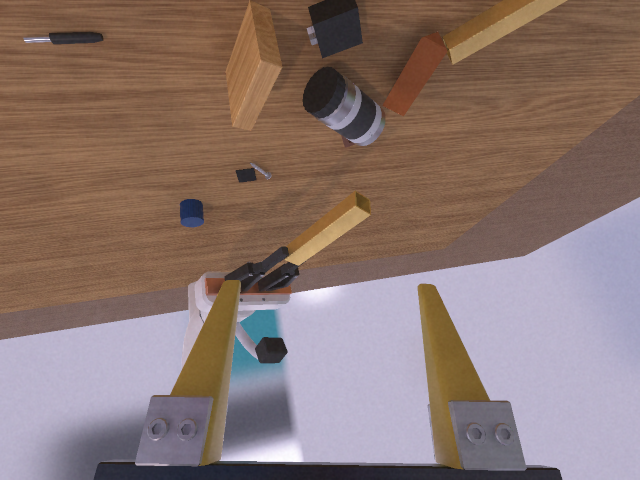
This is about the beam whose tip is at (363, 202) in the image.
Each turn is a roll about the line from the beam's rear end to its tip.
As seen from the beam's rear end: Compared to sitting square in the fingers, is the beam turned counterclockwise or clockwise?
counterclockwise

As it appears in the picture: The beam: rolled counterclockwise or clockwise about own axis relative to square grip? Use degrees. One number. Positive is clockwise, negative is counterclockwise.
19

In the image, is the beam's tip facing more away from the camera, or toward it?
toward

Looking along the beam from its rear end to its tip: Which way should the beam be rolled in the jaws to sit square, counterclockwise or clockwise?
clockwise

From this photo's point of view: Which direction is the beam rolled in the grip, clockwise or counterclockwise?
clockwise
